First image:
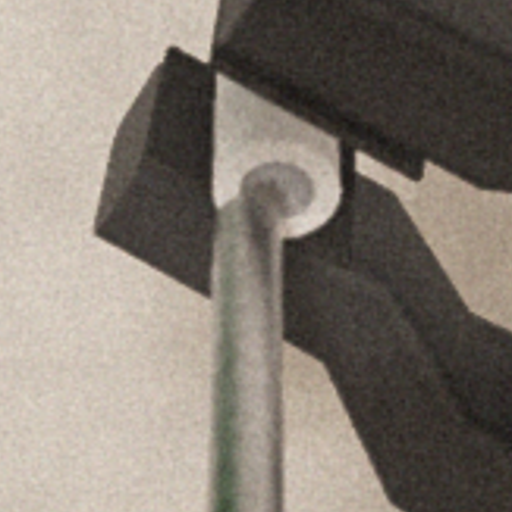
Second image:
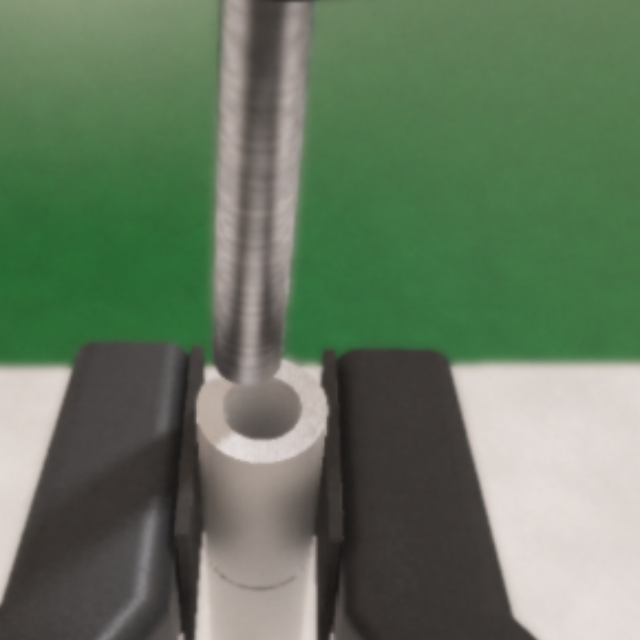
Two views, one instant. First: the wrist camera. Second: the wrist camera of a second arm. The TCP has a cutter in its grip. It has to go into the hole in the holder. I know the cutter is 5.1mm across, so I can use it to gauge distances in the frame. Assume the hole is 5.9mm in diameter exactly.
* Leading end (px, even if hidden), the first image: x=247, y=218
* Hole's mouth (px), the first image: x=276, y=191
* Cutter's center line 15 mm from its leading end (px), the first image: x=246, y=361
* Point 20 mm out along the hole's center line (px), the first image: x=278, y=388
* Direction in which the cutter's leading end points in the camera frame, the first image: [-0.01, -0.80, 0.60]
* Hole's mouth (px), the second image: x=261, y=407
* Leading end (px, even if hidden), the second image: x=246, y=362
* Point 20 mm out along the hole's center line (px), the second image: x=266, y=207
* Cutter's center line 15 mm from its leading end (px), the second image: x=255, y=207
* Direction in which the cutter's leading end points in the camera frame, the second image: [-0.05, 0.62, 0.78]
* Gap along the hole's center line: 2.9 mm
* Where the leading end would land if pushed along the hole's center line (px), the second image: x=246, y=386
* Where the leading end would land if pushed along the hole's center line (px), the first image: x=247, y=192
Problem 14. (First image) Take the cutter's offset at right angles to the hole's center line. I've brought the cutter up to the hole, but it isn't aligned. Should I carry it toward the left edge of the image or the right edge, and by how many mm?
The right edge, 2.2 mm
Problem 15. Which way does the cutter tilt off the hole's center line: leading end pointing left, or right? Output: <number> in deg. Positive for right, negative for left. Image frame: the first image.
0
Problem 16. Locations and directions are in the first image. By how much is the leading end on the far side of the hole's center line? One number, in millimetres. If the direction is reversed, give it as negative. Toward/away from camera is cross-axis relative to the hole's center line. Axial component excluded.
0.1
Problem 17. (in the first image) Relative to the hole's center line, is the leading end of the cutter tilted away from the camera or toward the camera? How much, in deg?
2 degrees away
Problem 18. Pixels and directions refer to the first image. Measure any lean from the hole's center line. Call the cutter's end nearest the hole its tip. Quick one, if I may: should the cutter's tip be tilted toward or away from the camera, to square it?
Toward
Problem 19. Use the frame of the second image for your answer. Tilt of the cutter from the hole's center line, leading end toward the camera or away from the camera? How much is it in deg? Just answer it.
1 degree toward
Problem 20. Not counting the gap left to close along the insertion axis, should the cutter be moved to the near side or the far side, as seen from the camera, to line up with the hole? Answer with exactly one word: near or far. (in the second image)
near
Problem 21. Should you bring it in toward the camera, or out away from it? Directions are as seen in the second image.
In toward the camera
